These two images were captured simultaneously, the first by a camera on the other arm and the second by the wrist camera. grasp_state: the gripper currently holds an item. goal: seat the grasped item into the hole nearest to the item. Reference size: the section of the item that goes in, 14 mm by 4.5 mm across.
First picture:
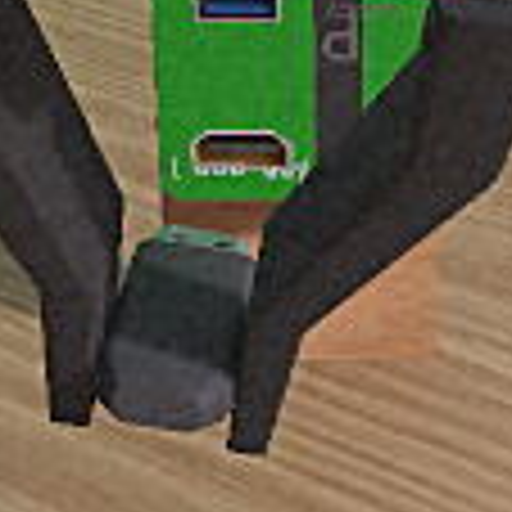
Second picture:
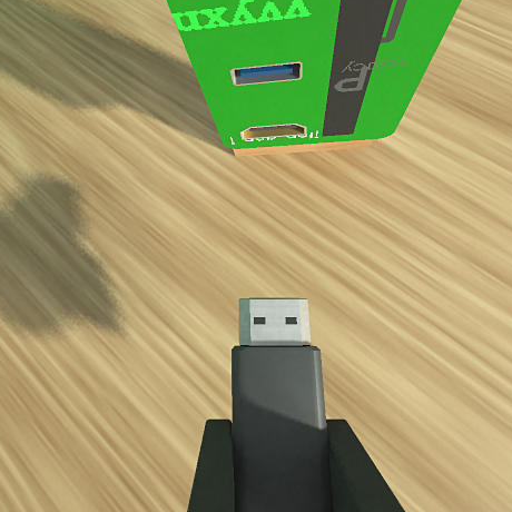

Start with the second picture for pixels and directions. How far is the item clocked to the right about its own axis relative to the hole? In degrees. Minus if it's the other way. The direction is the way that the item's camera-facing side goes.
+9.8

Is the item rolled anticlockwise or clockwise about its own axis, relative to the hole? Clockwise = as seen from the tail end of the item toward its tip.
clockwise

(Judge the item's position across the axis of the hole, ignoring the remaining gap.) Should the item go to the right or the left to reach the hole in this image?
The right

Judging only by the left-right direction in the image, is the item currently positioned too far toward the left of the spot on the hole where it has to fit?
Yes

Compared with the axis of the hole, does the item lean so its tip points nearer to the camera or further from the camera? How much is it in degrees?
nearer, 0.1°

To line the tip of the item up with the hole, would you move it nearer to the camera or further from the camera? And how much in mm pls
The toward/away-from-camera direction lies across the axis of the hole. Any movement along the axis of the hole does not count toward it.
0 mm
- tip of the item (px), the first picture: [203, 244]
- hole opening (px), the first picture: [241, 149]
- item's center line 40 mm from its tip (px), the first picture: [166, 374]
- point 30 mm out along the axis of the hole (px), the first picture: [221, 223]
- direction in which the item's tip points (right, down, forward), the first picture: [0.05, -0.44, 0.90]
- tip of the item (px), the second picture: [273, 298]
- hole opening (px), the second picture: [273, 131]
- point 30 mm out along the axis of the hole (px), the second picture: [279, 257]
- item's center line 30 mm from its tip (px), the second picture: [280, 473]
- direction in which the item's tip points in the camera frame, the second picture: [0.00, -0.94, 0.35]
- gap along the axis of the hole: 38 mm
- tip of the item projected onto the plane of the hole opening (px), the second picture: [265, 131]
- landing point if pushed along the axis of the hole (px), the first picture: [230, 147]

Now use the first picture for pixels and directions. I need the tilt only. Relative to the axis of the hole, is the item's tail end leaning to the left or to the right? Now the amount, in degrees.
0.0°

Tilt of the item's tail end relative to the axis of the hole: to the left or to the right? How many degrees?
0.0°
